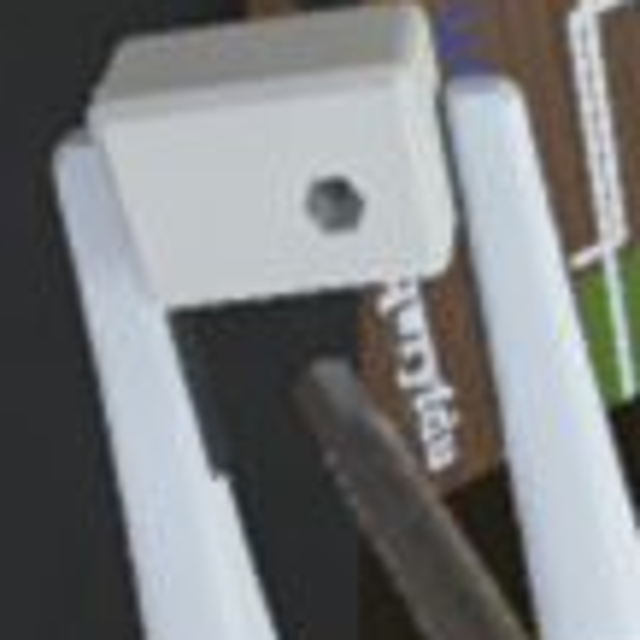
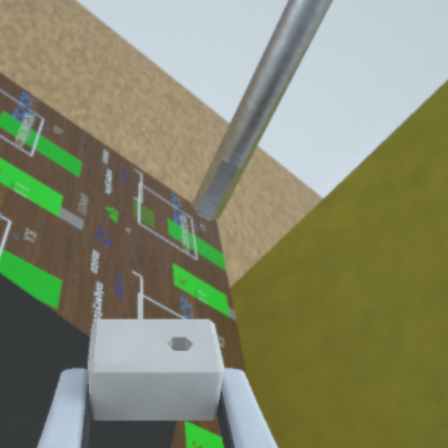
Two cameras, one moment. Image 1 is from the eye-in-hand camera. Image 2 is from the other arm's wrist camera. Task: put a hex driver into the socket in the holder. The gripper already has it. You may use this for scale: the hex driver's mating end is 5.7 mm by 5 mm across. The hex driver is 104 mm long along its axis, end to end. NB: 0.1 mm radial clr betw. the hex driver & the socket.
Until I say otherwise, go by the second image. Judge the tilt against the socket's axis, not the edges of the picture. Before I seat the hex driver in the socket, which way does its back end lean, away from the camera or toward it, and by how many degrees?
Away from the camera, by 3 degrees.
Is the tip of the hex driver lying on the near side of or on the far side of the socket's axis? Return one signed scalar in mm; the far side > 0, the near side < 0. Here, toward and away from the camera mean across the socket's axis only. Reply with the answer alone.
-2
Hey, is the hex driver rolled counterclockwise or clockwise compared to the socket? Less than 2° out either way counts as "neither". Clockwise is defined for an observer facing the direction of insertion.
Clockwise
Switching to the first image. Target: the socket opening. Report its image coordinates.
x=334, y=205
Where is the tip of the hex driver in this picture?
x=326, y=389
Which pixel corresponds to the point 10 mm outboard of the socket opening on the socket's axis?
x=322, y=255
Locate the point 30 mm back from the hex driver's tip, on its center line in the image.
x=430, y=561
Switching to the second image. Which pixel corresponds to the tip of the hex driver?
x=204, y=213
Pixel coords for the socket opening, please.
x=180, y=343
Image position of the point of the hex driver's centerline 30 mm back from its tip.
x=297, y=26
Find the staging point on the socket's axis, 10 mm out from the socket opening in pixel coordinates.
x=183, y=305
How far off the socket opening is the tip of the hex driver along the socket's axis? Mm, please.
31 mm
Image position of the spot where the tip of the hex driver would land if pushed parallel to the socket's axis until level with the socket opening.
x=190, y=348
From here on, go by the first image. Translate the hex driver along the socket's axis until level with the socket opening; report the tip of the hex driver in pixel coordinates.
x=363, y=221
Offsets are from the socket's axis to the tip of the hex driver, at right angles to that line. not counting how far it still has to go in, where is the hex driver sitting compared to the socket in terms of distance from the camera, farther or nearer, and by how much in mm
farther, 1 mm
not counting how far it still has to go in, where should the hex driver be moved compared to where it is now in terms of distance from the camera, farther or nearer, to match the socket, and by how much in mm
nearer, 1 mm
